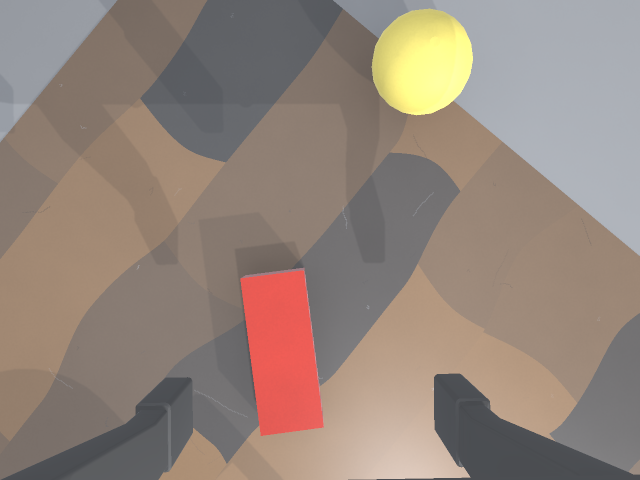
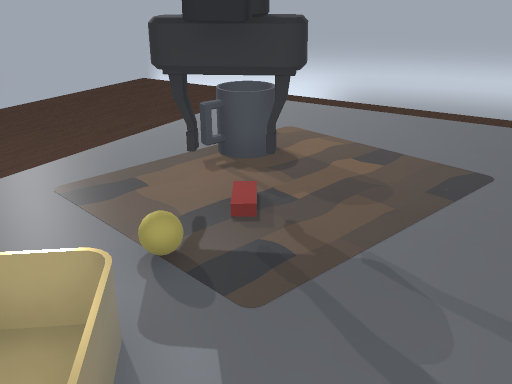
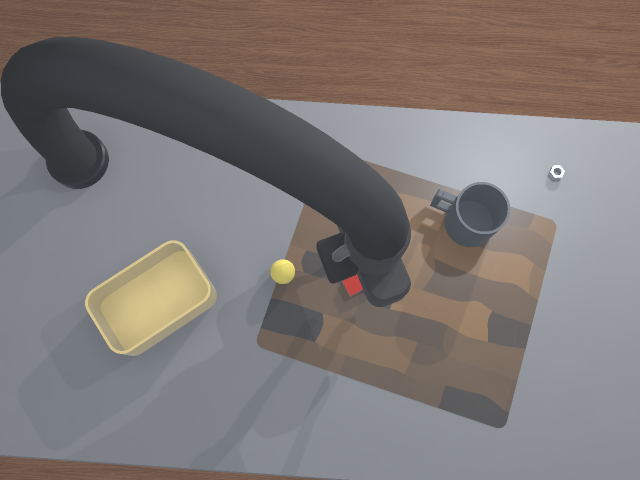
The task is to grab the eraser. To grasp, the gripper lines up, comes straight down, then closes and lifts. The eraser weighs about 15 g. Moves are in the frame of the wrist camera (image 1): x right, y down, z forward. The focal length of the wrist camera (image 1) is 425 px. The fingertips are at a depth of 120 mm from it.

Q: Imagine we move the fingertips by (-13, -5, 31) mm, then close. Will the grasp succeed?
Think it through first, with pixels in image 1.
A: Open fingertips: (182, 358) and (373, 355)
Their height above the table: 24 mm
Way in: clear.
Between the pads: nothing. They close 10 mm short of it.
Answer: No.

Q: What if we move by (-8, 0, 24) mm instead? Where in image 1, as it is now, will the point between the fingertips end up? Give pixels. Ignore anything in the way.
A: (292, 377)

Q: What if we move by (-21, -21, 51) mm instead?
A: (263, 304)

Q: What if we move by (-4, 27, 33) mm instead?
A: (304, 444)

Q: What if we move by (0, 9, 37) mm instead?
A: (315, 389)

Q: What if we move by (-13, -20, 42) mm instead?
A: (280, 309)

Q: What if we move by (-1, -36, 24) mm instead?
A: (311, 269)
